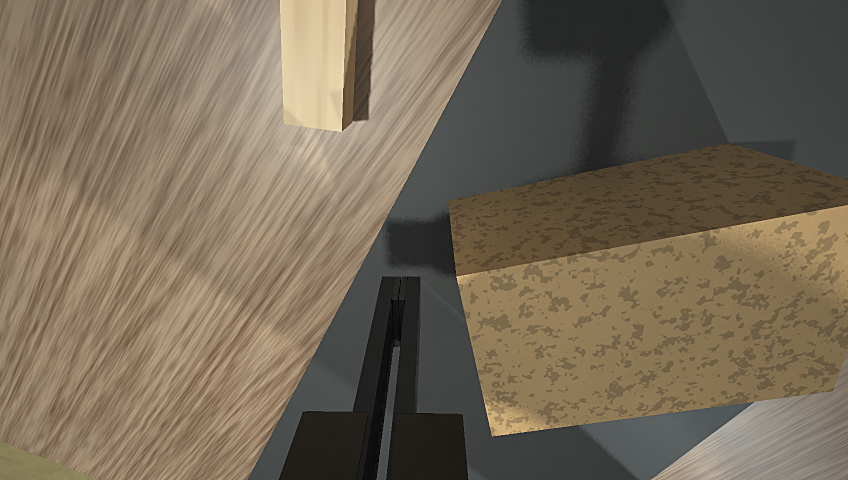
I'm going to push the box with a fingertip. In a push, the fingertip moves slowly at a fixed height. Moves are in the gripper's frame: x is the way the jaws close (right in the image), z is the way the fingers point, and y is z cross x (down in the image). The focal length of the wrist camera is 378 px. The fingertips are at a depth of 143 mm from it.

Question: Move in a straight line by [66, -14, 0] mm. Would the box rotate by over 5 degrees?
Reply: Yes.
